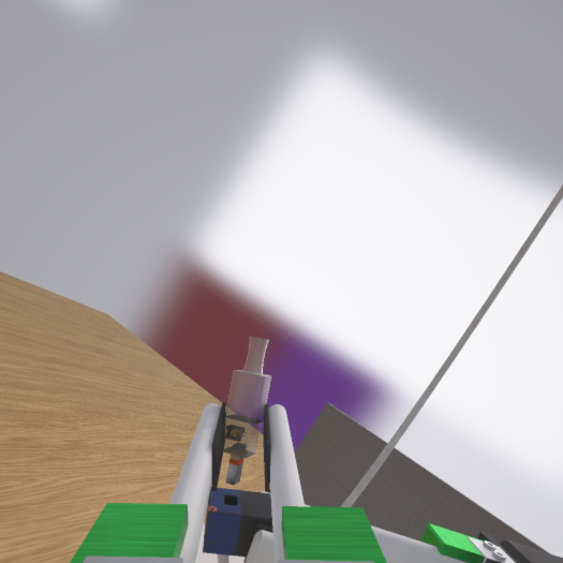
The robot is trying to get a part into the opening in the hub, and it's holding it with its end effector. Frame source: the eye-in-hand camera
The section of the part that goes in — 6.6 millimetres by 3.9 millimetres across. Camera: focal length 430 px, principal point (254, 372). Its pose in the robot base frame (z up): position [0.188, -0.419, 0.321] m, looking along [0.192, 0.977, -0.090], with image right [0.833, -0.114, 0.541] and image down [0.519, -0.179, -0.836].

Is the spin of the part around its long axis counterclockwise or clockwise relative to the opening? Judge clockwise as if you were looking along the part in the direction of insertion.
Clockwise
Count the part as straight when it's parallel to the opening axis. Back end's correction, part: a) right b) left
b
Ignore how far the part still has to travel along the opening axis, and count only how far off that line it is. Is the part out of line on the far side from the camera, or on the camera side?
On the far side from the camera, 8 mm.
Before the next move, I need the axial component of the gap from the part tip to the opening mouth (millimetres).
4 mm
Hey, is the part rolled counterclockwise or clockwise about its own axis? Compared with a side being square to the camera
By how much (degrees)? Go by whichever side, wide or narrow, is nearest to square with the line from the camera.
Hard to tell from this view: somewhere between 45° clockwise and 14° clockwise. A closer look or another angle would help.
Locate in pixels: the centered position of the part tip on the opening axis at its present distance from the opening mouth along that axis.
(232, 490)
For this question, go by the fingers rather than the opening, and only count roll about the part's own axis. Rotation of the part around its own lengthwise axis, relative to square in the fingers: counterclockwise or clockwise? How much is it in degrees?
Hard to tell from this view: probably between 41° clockwise and 10° clockwise. A closer look or another angle would help.
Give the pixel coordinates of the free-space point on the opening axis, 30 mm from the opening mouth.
(242, 426)
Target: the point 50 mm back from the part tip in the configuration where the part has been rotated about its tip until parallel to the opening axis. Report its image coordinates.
(251, 362)
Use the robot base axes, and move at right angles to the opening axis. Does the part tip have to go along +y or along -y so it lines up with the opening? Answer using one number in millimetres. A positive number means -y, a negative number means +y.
+8
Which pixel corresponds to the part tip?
(232, 482)
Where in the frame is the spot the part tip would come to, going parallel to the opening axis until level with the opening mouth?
(231, 490)
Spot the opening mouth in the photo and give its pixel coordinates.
(230, 499)
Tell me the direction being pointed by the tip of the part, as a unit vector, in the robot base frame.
[0.37, -0.10, -0.92]
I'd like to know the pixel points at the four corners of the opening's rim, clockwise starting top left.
(224, 494), (236, 496), (237, 505), (224, 503)
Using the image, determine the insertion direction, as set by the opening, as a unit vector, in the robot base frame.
[0.41, 0.00, -0.91]
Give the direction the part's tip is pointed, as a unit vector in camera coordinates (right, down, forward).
[-0.18, 0.98, 0.05]
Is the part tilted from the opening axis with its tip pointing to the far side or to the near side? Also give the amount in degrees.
Near side, 6°
